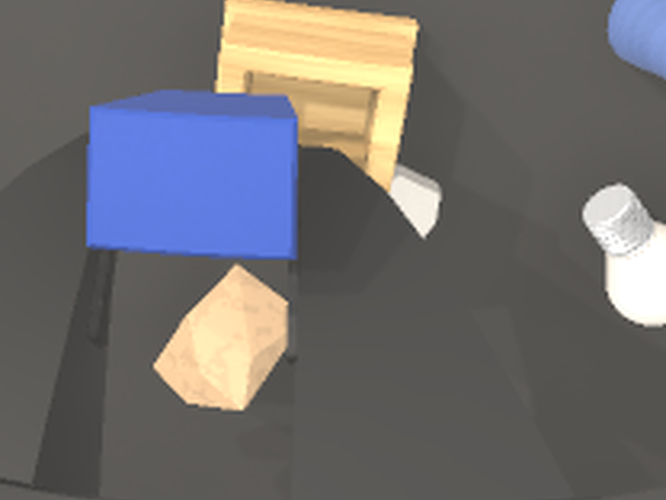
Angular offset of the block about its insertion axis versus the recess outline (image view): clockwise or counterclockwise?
counterclockwise

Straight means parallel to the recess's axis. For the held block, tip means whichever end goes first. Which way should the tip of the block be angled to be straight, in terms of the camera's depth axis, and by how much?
Toward the camera, 22°

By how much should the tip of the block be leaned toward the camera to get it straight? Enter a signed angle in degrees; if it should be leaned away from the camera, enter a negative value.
22°

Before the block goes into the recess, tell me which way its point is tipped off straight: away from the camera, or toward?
Away

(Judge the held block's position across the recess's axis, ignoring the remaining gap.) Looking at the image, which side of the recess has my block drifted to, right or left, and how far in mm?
Left, 13.9 mm

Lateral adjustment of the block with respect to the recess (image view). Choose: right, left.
Right
